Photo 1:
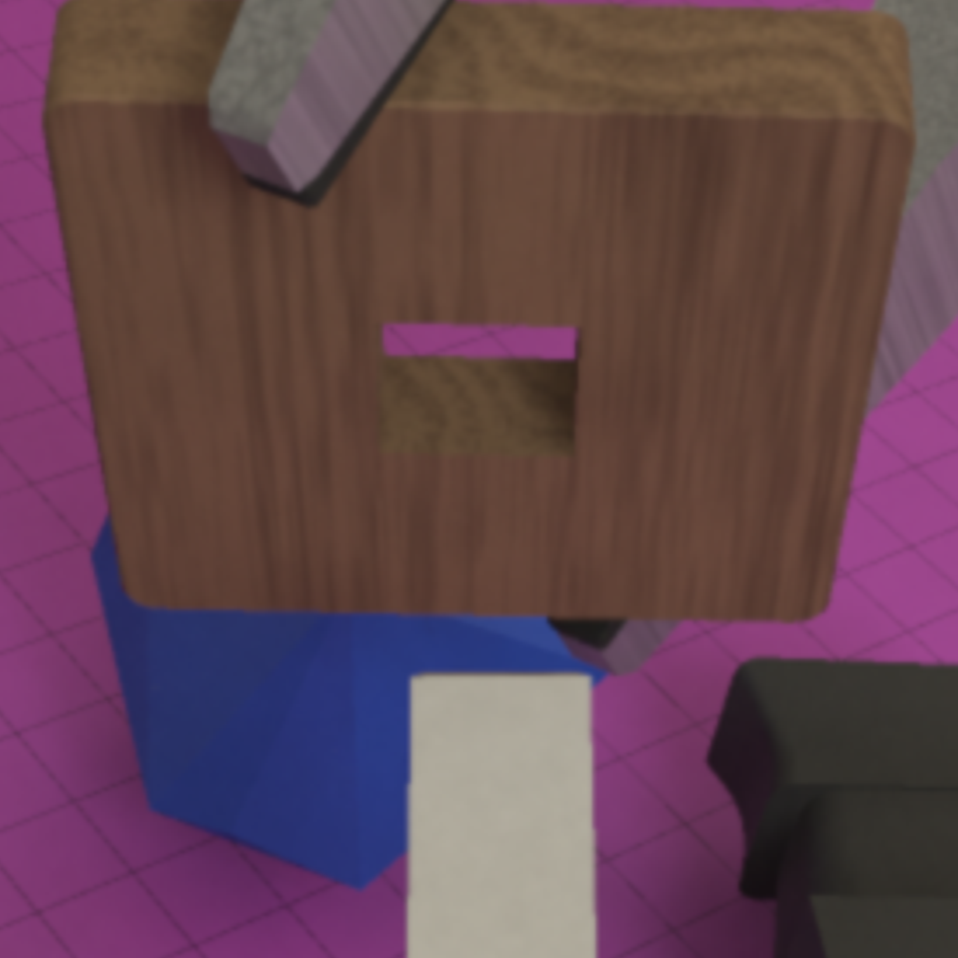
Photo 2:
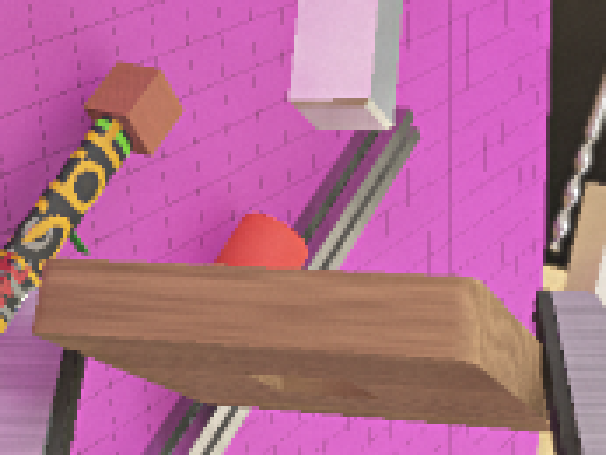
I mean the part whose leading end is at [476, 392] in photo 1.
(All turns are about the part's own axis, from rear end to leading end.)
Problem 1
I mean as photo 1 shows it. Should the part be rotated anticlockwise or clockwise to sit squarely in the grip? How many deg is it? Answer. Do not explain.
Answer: Anticlockwise, 19 degrees
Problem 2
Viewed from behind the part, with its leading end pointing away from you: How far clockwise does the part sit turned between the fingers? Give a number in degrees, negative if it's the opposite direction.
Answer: -19
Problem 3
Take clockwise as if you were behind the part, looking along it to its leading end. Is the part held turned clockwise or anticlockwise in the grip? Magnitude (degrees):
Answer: Anticlockwise, 19 degrees
